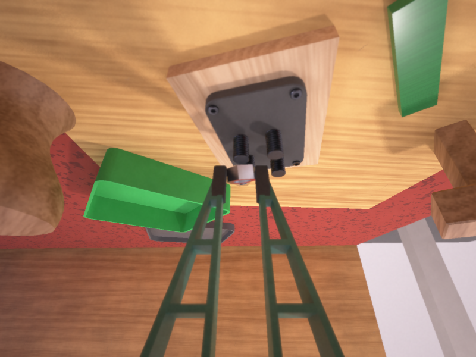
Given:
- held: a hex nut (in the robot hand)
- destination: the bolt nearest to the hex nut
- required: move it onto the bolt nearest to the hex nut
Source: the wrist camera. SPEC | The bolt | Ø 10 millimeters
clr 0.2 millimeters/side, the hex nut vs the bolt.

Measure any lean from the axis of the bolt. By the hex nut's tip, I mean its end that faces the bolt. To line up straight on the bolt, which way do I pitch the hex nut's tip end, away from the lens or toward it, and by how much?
Away from the lens, 18.0°

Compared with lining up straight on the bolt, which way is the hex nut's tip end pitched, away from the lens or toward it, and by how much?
Toward the lens, 18.0°

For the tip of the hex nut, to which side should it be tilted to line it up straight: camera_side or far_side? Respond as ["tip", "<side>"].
["tip", "far_side"]

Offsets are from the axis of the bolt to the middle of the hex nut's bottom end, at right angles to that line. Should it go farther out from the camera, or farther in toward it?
Farther in toward the camera, 3.7 mm.

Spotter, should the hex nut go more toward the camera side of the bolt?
Yes

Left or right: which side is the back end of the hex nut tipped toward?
Right

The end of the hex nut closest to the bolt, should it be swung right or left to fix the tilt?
It should be swung right.

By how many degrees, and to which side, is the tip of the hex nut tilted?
6.4° to the left
